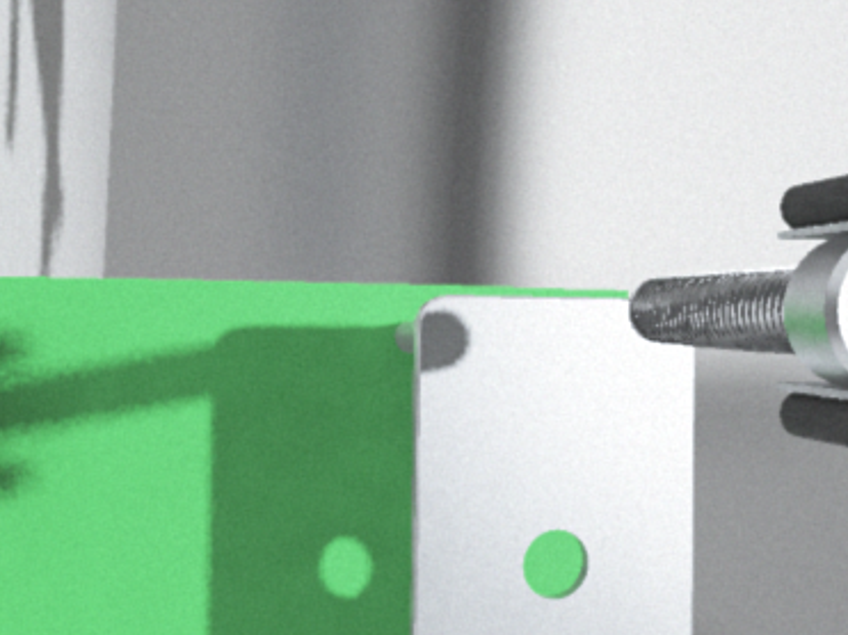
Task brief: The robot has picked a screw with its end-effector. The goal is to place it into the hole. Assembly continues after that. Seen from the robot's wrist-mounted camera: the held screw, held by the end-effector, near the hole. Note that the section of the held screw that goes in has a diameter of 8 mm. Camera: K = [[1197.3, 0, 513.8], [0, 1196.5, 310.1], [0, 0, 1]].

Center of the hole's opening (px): [556, 564]
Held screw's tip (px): [657, 310]
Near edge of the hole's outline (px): [523, 557]
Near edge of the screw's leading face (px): [627, 302]
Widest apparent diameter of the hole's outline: 71 px
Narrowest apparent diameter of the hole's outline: 65 px
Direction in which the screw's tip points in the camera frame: [-0.26, 0.00, 0.97]
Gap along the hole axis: 23.7 mm
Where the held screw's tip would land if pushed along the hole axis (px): [585, 314]
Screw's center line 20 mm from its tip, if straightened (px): [739, 306]

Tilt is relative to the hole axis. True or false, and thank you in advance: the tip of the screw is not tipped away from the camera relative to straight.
False

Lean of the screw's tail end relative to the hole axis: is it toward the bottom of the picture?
Yes

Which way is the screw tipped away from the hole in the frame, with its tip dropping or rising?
rising

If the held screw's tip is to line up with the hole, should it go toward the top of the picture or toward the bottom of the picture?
Down

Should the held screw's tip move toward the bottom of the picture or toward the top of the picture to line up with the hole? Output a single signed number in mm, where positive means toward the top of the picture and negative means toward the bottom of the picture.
-33.4
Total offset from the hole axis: 33.6 mm
